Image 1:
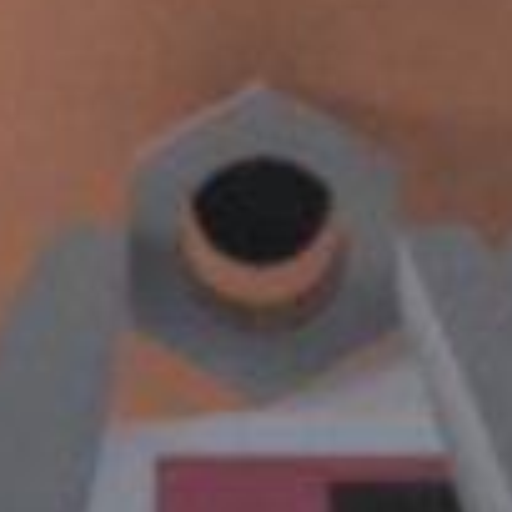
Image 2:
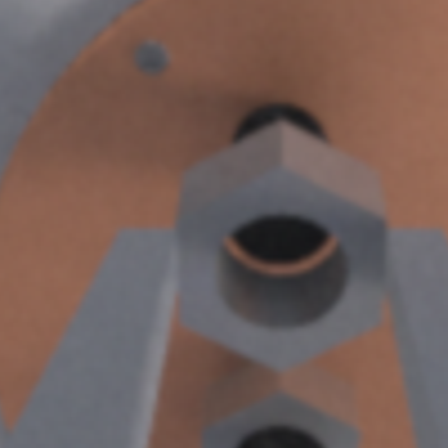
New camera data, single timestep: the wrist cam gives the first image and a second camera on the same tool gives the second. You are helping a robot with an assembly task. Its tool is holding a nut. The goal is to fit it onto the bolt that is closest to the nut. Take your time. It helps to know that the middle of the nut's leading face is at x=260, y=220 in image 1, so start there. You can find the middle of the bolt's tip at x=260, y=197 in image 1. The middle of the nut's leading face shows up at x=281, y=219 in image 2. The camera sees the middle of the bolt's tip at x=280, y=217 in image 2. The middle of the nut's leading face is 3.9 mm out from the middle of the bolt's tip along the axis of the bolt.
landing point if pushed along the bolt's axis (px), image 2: x=281, y=208
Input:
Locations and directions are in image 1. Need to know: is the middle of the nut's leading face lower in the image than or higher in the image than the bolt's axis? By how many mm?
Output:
lower, 1.5 mm
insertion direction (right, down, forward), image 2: [0.00, -0.33, 0.95]
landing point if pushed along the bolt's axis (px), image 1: x=259, y=210
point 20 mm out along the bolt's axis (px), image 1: x=265, y=249
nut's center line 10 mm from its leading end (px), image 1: x=262, y=238
